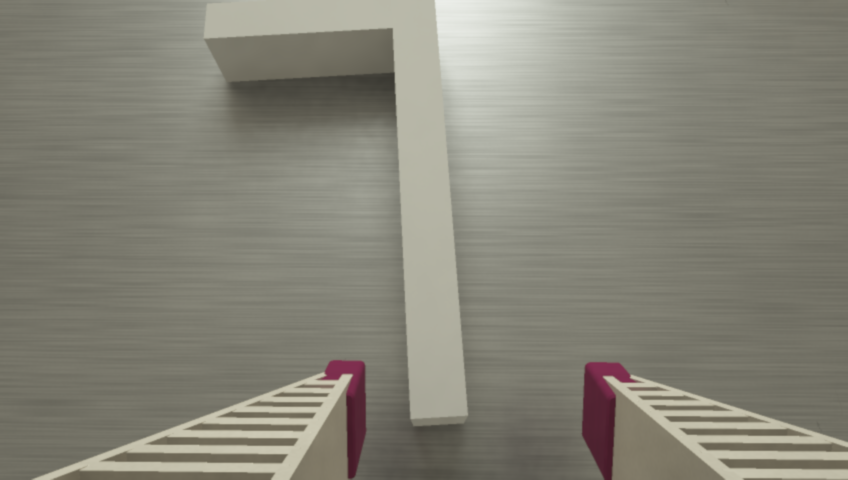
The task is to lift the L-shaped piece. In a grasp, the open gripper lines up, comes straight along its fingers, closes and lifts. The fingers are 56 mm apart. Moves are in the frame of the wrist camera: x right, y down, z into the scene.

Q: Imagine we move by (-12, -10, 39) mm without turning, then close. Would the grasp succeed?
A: Yes
